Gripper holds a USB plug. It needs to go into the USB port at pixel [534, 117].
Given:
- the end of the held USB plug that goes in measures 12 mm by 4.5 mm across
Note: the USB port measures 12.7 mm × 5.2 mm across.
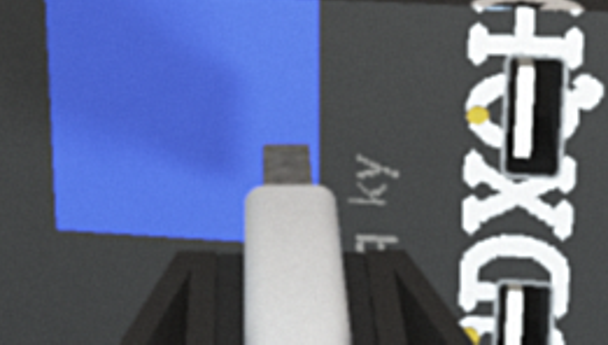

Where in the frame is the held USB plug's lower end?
(286, 199)

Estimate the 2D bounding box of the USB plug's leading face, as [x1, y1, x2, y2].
[262, 142, 309, 254]

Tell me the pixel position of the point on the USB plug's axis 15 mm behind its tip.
(290, 292)

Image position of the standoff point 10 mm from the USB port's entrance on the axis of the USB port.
(540, 171)

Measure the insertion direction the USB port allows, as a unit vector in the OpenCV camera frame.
[0.12, -0.28, 0.95]

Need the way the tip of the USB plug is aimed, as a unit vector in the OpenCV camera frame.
[0.00, -0.26, 0.96]

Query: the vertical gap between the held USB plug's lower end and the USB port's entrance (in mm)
7.5

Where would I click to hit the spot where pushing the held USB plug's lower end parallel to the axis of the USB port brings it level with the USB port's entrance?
(293, 158)

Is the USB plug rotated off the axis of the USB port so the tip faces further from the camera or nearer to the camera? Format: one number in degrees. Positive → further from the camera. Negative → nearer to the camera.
1.1

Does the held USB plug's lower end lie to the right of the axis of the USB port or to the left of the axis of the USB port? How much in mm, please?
23.3 mm left

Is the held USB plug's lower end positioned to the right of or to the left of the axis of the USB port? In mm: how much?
23.3 mm left

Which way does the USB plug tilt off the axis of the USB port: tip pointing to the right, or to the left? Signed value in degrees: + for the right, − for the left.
-7.3

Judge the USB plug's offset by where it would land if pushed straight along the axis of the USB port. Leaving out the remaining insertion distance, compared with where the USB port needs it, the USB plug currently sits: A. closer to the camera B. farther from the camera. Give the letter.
B

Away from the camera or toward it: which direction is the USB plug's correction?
Toward the camera.

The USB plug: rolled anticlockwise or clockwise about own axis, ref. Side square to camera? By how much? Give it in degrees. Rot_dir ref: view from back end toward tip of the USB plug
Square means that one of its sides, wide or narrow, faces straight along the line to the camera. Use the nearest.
2.6° clockwise

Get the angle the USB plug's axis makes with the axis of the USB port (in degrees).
7.4
